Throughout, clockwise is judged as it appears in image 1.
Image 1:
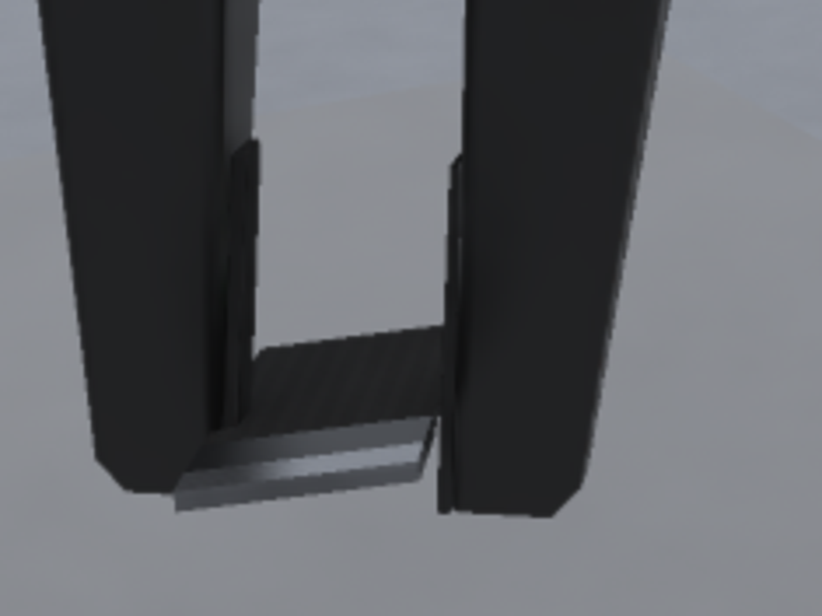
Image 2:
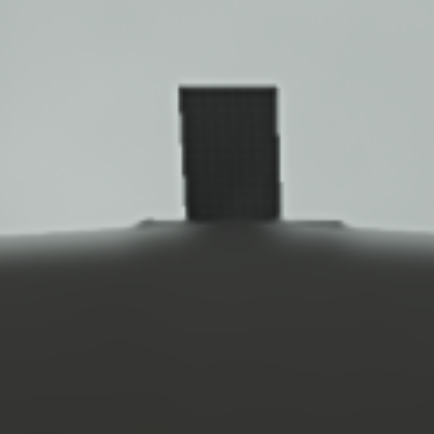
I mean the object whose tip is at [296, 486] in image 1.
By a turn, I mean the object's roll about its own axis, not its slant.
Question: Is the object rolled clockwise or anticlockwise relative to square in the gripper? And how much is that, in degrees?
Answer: 10° anticlockwise
